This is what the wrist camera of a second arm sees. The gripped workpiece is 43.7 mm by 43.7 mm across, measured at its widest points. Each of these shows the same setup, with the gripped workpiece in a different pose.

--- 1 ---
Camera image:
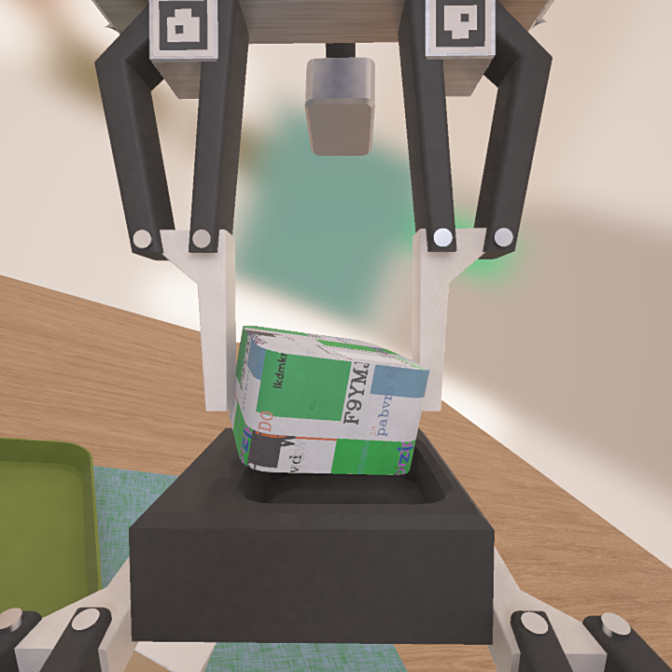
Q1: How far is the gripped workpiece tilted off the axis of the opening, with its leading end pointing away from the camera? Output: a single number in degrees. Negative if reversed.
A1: 3
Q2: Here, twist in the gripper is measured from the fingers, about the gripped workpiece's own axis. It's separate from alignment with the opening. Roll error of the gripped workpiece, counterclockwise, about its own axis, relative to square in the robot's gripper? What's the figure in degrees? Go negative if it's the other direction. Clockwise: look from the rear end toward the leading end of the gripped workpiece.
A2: 19
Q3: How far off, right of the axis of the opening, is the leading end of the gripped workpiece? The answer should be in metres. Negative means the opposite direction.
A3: -0.0088
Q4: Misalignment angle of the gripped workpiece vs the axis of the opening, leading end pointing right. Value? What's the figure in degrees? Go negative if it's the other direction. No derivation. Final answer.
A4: -10

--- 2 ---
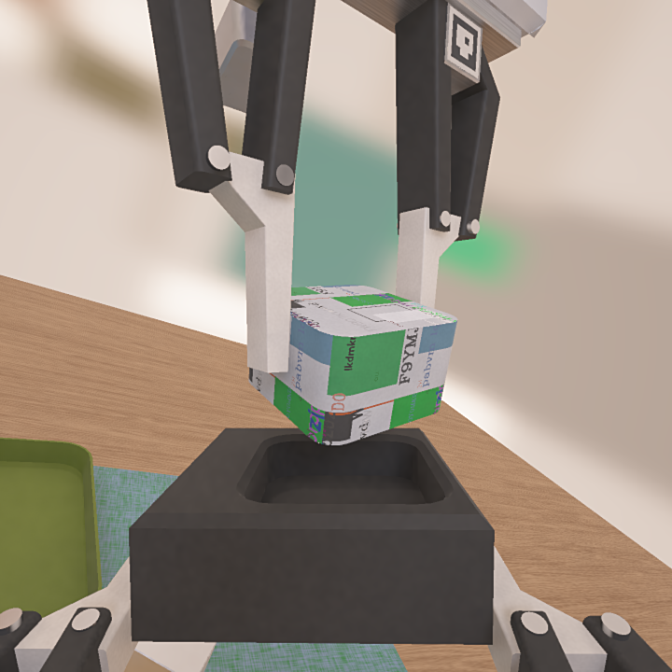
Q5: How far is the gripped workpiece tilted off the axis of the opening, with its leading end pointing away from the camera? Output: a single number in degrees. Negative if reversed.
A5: 15
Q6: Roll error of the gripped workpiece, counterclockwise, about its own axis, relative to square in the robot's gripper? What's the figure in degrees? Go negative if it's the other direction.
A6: 1
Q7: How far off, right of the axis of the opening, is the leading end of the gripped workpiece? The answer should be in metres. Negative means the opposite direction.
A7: -0.0003
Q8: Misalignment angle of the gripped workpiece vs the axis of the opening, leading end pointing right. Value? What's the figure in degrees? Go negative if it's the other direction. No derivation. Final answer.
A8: -6
